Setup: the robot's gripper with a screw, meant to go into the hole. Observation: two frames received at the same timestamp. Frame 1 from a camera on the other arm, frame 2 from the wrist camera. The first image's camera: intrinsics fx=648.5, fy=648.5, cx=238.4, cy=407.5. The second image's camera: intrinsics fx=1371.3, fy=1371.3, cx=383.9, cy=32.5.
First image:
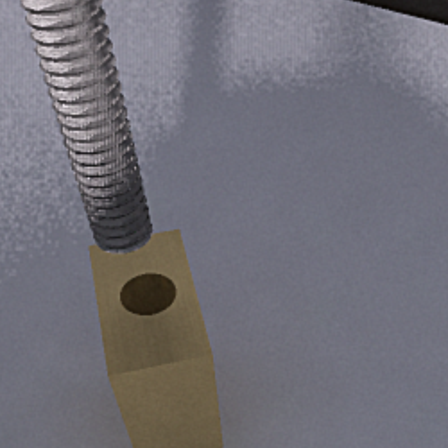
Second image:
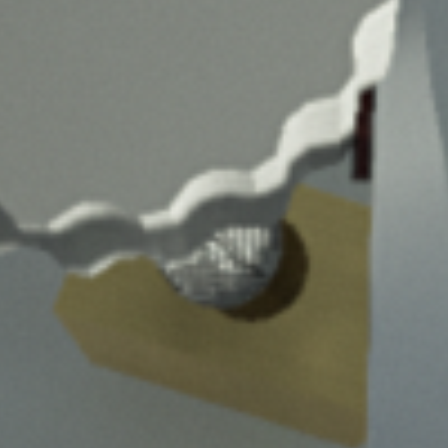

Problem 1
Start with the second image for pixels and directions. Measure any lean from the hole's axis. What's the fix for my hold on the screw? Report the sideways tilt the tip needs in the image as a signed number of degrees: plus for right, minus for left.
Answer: -5°
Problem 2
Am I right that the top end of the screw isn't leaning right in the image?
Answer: Yes
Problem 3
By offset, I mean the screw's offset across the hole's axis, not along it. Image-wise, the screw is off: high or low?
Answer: Low
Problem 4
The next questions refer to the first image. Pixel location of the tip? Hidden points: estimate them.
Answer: (124, 236)
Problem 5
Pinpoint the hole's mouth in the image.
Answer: (148, 293)
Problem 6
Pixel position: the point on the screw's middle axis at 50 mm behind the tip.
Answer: (84, 85)
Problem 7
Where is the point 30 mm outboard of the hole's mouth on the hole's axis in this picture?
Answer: (133, 229)
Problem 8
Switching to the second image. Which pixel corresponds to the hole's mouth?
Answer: (252, 264)
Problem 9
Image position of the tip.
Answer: (220, 249)
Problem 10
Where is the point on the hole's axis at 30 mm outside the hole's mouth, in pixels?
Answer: (256, 229)
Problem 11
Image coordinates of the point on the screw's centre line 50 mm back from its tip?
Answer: (189, 171)
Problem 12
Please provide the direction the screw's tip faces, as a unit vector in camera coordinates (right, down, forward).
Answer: [-0.03, 0.35, 0.94]
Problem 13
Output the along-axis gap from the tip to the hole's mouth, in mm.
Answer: 23.8 mm
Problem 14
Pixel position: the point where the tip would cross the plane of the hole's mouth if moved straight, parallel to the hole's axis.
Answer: (220, 275)
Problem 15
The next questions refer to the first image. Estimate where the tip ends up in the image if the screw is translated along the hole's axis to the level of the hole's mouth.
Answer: (136, 286)
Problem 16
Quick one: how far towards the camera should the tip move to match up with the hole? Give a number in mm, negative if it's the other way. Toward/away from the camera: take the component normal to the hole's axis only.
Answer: 4.8
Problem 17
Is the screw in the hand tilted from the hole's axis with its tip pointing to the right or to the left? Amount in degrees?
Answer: Right, 1 degree
